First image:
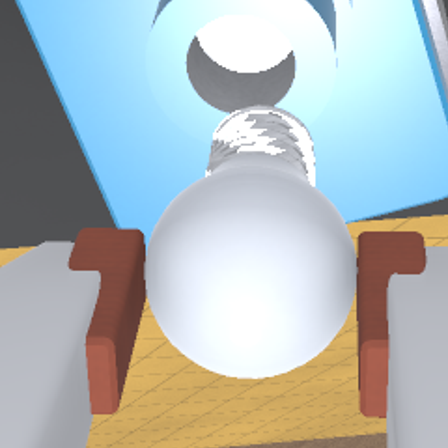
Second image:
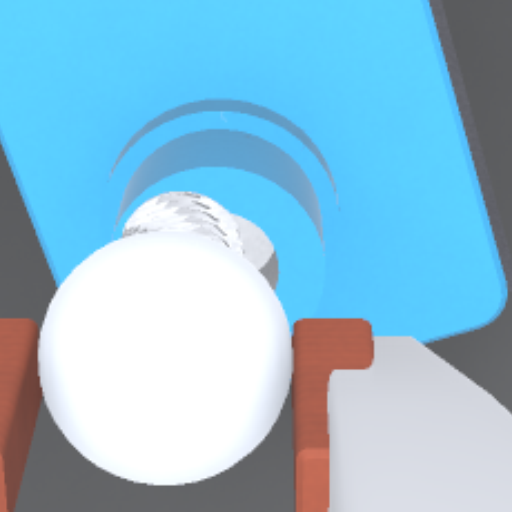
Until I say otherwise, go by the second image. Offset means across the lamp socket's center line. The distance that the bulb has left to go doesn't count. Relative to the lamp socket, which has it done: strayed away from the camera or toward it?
toward

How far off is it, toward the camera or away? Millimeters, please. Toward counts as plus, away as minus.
+5.7 mm

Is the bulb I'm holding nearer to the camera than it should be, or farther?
It's nearer than it should be.

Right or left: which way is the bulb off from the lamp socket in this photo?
It's off to the left.

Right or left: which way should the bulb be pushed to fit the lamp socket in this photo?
It should be pushed to the right.

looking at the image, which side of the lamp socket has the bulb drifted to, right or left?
left
